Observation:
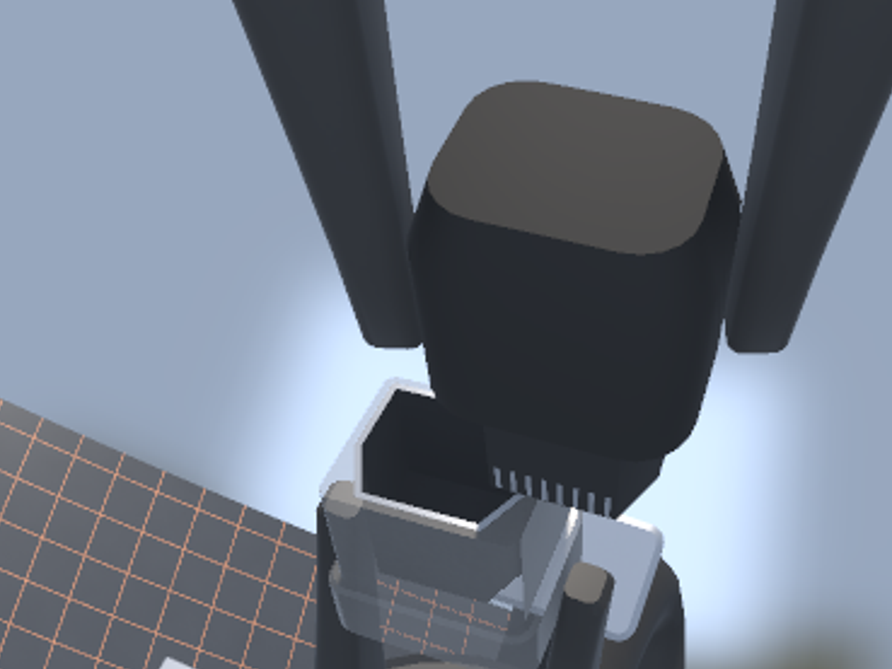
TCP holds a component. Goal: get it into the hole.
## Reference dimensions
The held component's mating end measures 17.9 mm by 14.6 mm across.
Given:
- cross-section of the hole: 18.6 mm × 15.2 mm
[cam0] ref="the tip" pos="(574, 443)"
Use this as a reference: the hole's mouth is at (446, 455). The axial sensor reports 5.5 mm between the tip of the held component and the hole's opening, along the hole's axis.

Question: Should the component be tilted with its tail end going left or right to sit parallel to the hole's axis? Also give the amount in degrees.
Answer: 1° right
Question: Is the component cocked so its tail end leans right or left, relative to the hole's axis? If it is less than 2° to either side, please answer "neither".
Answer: neither
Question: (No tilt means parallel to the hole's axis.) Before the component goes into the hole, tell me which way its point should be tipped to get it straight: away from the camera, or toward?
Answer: Toward
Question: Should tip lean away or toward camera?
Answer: toward
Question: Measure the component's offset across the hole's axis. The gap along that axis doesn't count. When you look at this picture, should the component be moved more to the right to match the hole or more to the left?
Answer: left
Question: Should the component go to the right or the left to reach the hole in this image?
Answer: The left
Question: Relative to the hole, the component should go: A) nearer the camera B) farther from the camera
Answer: B
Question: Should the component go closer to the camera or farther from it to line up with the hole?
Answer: Farther
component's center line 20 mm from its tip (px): (576, 312)
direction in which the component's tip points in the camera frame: [0.00, 0.58, 0.82]
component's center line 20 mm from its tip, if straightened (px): (576, 285)
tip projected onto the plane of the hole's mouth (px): (574, 479)
